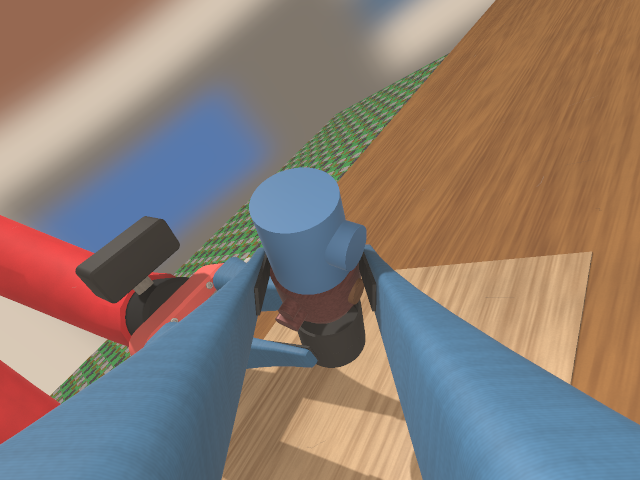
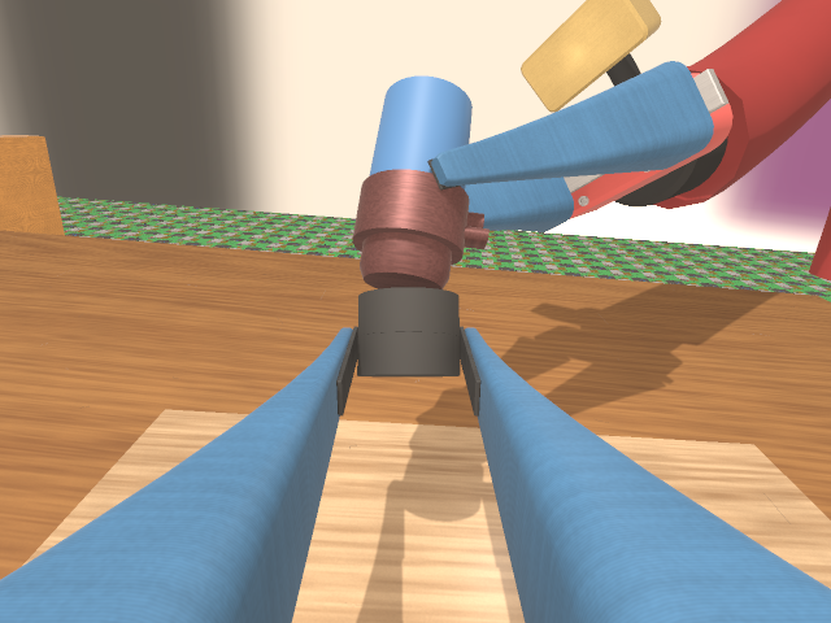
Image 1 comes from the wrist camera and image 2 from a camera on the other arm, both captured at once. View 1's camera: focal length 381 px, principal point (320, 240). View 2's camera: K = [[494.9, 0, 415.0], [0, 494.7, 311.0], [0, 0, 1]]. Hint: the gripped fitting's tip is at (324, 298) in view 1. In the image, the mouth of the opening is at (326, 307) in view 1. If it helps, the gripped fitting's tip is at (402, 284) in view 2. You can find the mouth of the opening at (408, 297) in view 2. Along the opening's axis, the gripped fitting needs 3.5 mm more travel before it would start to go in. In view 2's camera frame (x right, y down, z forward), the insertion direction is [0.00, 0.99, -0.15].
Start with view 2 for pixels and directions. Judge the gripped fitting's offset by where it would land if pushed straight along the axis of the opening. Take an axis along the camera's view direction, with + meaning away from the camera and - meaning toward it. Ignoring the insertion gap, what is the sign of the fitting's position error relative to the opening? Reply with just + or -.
-
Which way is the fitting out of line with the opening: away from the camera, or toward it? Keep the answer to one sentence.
It is out of line toward the camera.
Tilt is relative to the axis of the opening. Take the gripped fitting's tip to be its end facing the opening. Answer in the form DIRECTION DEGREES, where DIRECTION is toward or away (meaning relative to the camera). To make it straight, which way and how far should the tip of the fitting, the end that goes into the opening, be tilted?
away 4
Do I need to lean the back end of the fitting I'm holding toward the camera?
Yes.
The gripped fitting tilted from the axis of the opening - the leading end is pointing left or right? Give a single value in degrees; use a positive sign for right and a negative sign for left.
-8
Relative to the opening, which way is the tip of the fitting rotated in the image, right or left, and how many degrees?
Left, 8 degrees
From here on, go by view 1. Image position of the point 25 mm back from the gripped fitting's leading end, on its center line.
(314, 265)
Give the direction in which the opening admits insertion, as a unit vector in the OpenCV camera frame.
[0.16, 0.74, 0.66]
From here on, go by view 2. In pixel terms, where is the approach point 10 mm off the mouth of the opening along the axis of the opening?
(408, 265)
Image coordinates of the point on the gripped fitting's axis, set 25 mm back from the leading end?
(413, 209)
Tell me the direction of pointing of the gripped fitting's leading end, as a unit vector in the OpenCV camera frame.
[-0.13, 0.97, -0.22]
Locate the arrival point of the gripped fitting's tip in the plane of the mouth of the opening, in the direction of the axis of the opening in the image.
(402, 296)
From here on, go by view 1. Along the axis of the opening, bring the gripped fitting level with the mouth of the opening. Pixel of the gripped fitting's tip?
(325, 303)
